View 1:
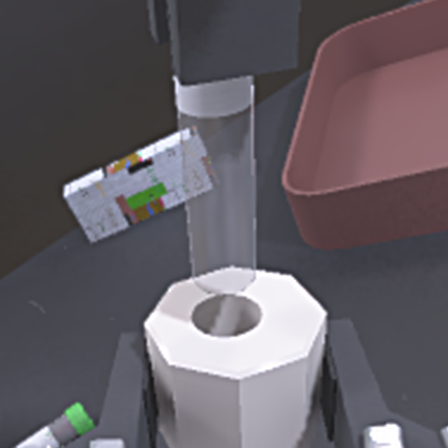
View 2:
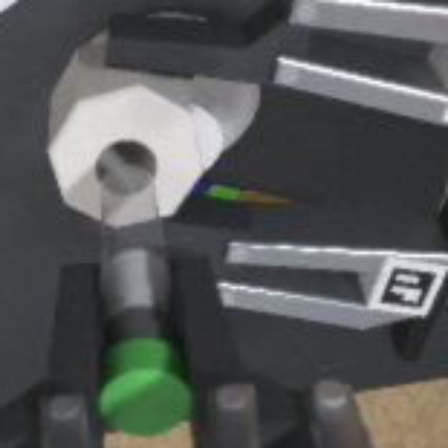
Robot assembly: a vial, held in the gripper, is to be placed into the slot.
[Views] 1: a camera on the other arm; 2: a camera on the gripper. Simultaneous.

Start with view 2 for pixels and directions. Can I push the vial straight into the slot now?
Yes. It's lined up and straight, so push it straight in.

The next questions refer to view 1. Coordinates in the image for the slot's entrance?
(226, 315)

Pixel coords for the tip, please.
(224, 278)

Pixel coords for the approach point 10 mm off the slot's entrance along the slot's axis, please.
(224, 277)

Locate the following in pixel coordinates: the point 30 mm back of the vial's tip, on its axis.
(217, 142)

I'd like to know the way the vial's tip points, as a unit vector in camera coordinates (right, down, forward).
[0.10, 0.74, 0.66]

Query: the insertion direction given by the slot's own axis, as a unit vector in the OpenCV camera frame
[0.10, 0.74, 0.66]

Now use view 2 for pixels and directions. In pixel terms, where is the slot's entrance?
(126, 168)

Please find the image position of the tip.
(127, 187)

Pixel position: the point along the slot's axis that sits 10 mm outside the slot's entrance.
(127, 188)

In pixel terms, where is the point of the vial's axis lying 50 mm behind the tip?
(138, 313)

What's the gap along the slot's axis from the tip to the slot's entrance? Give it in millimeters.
10 mm

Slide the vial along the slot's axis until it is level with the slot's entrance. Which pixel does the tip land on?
(126, 168)

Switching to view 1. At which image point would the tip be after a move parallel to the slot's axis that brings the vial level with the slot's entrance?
(226, 315)
